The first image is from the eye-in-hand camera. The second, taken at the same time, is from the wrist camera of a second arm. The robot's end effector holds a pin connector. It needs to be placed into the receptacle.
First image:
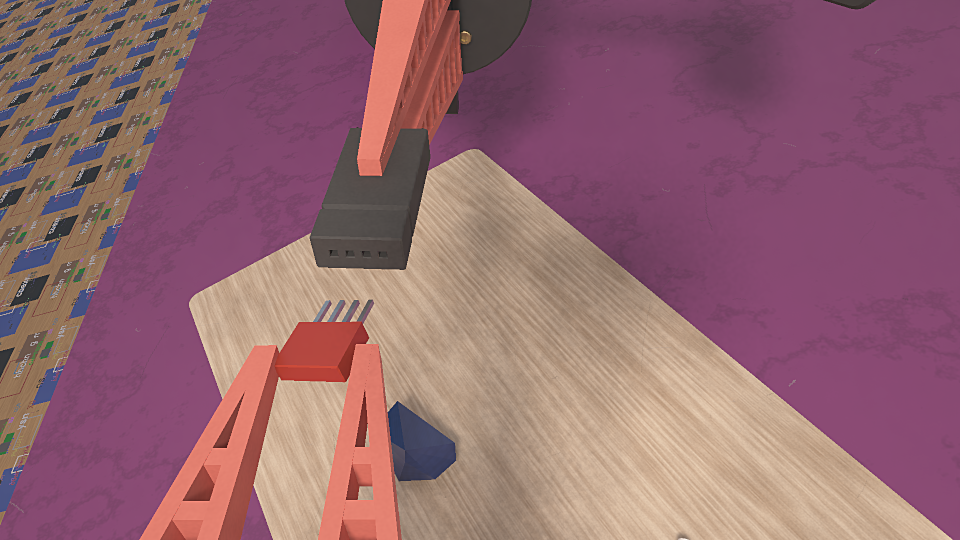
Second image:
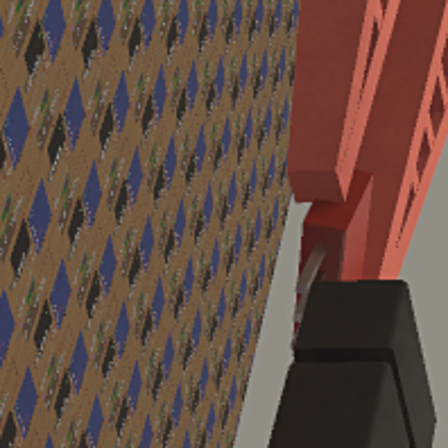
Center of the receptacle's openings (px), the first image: (358, 254)
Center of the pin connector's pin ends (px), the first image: (349, 301)
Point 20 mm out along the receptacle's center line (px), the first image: (337, 324)
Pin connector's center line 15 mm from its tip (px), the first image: (320, 352)
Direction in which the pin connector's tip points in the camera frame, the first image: [0.26, -0.64, 0.72]
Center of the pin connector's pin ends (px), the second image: (297, 332)
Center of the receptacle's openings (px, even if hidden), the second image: (376, 352)
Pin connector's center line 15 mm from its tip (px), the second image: (334, 254)
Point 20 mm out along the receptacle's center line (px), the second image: (405, 217)
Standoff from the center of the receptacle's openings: 5 mm
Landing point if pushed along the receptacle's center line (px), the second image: (287, 369)
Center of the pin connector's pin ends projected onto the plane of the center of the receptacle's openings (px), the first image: (354, 284)
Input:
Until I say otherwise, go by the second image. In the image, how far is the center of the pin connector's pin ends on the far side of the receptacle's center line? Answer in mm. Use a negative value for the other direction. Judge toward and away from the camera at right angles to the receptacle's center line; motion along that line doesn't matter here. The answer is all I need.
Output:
+5
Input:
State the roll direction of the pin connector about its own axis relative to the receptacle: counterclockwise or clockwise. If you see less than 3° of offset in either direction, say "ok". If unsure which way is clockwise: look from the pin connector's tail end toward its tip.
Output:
Counterclockwise
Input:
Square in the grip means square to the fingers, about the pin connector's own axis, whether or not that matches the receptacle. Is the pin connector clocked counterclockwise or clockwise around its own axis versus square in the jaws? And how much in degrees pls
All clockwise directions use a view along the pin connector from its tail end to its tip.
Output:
12.9° counterclockwise
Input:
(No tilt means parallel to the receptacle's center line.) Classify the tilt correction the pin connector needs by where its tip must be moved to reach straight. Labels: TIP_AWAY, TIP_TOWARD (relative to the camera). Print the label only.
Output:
TIP_AWAY
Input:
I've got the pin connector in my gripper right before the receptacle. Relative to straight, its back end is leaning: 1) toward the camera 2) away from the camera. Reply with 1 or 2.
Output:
2
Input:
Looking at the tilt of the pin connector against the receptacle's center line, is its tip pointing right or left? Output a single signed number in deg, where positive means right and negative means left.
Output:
-5.9
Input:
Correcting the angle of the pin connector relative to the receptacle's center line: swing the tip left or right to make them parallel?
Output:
Right
